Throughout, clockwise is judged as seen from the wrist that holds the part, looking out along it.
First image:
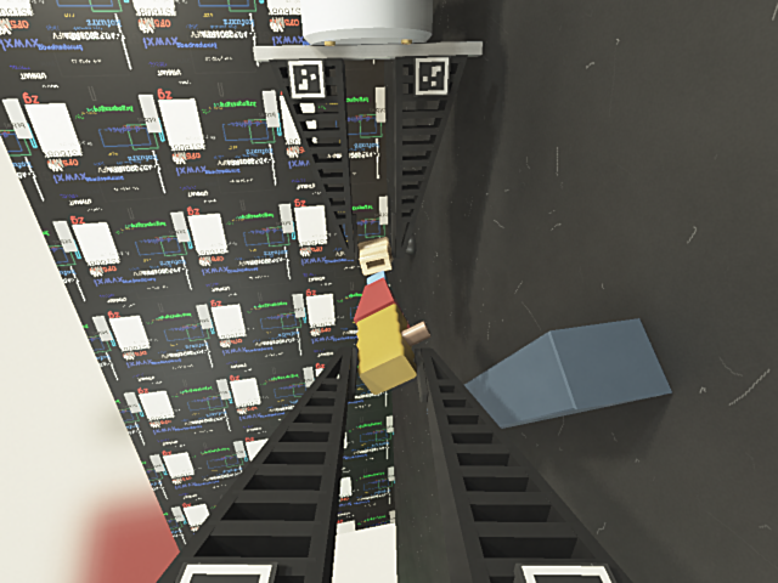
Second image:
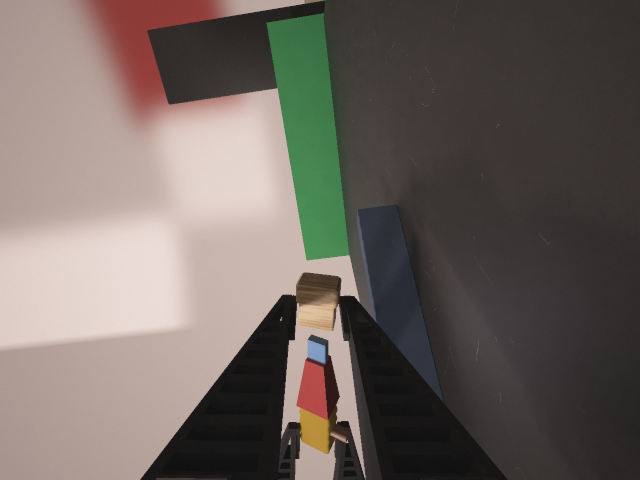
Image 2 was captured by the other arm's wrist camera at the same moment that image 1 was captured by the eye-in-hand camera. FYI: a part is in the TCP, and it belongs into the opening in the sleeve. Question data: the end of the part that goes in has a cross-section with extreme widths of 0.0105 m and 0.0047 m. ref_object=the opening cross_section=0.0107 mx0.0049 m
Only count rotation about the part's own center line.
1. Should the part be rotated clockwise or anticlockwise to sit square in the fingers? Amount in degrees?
30° clockwise

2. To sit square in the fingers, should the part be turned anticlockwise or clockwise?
clockwise
